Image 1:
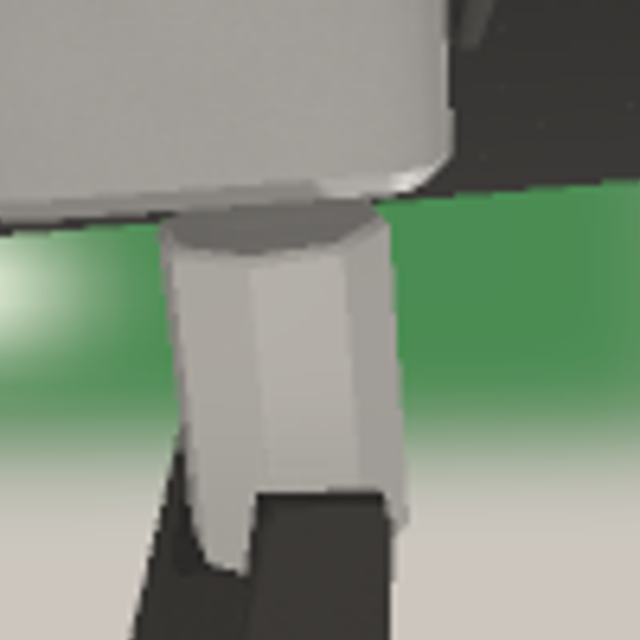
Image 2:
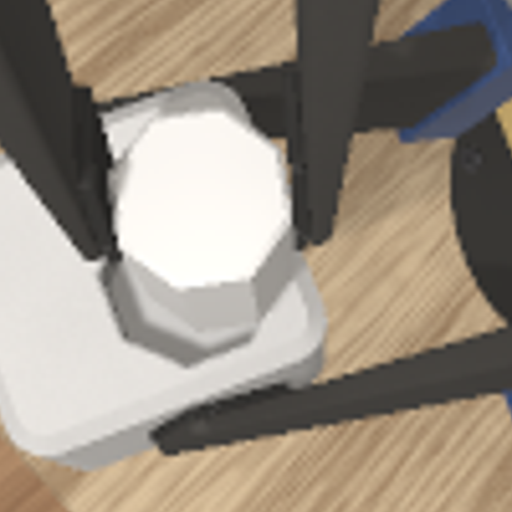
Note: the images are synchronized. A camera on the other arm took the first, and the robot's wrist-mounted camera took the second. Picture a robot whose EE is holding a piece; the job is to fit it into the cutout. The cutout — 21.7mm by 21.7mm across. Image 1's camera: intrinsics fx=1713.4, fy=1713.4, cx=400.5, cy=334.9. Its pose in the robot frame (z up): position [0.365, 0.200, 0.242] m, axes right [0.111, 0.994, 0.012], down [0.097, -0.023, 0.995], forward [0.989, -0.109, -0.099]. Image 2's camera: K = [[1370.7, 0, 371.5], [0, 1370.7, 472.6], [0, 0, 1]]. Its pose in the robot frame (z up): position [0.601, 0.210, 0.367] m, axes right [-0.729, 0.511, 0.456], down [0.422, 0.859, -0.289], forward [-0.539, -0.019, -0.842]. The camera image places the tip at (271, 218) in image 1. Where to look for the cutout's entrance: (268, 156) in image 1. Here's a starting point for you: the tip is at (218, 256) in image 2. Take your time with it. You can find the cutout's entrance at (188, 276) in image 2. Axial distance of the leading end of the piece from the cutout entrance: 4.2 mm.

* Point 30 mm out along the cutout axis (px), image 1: (296, 460)
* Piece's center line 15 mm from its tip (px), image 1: (286, 377)
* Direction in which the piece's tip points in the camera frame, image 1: [-0.06, -0.92, -0.39]
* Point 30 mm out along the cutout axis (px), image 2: (163, 222)
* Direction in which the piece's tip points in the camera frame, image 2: [-0.05, 0.06, 1.00]
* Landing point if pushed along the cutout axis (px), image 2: (220, 263)
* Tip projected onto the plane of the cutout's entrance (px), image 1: (266, 172)
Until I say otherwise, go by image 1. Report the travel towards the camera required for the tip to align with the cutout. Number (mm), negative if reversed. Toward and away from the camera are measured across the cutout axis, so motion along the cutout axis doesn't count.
-4.5
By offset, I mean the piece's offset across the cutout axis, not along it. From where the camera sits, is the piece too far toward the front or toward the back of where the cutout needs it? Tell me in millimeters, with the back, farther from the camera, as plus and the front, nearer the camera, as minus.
-4.5 mm
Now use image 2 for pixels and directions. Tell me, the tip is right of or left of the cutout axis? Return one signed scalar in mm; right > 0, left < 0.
4.1
